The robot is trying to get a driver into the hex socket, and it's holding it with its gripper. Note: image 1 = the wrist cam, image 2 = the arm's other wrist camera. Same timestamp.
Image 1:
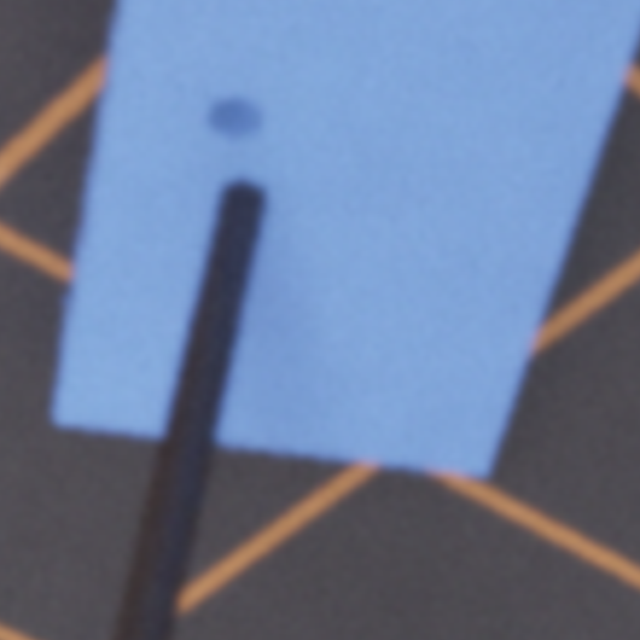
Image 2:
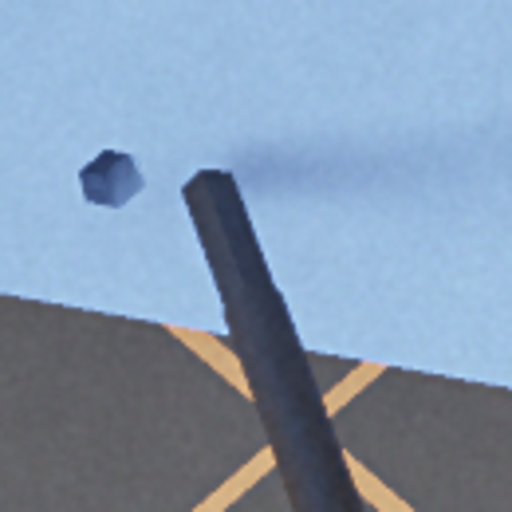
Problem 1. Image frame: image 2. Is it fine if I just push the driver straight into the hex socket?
No. Swing the driver's tail end 6° right and 5° to the near side, pivoting on its tip. Roll it 10° clockwise, as seen from its tail end. Shift the driver 3.9 mm left and 2.0 mm to the near side. Then push it straight in.
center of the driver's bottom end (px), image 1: (244, 193)
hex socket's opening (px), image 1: (235, 118)
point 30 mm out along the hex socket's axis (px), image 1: (214, 542)
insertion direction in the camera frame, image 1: [0.01, -0.83, 0.56]
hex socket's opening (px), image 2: (112, 179)
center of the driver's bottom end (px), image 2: (209, 189)
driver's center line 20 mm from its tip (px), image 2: (301, 436)
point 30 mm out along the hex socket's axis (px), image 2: (281, 493)
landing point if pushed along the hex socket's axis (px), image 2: (201, 174)
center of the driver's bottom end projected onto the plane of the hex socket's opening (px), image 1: (245, 172)

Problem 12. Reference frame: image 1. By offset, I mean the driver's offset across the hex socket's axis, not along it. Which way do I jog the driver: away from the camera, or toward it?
toward

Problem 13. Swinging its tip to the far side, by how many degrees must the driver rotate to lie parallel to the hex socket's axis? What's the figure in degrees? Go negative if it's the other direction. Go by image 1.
-1
